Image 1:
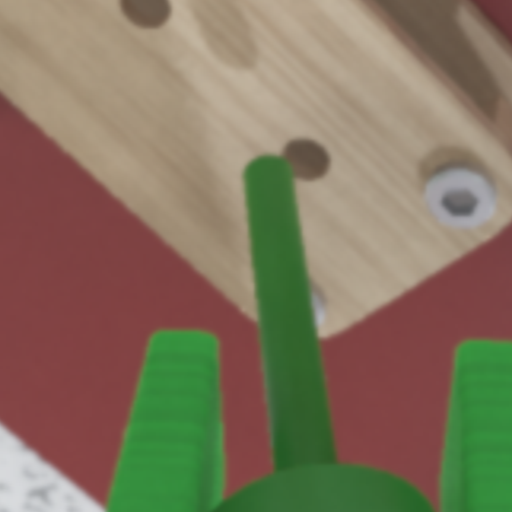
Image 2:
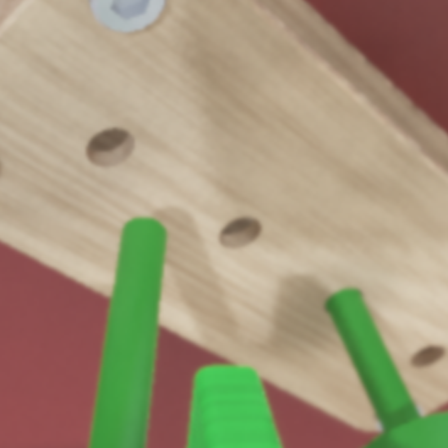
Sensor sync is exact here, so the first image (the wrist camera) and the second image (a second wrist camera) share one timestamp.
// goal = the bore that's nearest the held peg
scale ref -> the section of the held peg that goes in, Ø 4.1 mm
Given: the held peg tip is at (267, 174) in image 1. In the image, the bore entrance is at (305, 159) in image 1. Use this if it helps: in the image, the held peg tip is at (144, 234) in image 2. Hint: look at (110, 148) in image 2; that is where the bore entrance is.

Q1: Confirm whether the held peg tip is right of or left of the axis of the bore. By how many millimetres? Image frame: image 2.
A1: 0.4 mm right
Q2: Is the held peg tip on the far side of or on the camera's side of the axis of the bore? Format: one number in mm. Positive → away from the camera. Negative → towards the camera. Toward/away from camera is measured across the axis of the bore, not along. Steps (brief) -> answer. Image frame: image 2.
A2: Image 2: tip at (144, 234), bore at (110, 148)
Image 1: tip at (267, 174), bore at (305, 159)
Let g be the gap along the axis, d the offset away from image 2's camera, and s the offset to the right in image 2
s ≈ 0.4 mm
In image 2 it looks 8.0 mm out along the axis: 0.67 g + 0.74 d = 8.0
In image 1 it looks 2.2 mm out along the axis: 0.6 g - 0.68 d + 0.43 s = 2.2
Solving: g = 7.7 mm, d = 3.8 mm
So: 3.8
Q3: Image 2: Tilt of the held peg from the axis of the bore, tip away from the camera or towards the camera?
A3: Away
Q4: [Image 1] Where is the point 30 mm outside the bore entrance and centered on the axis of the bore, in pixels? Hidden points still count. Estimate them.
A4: (210, 403)
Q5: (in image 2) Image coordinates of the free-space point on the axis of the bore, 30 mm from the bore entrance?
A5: (199, 416)
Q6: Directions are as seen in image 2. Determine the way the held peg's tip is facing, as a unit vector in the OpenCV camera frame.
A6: [0.13, -0.73, 0.66]
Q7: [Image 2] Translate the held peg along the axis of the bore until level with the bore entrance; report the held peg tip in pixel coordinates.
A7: (124, 175)
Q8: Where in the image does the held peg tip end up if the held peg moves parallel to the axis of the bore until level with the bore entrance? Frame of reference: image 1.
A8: (289, 123)
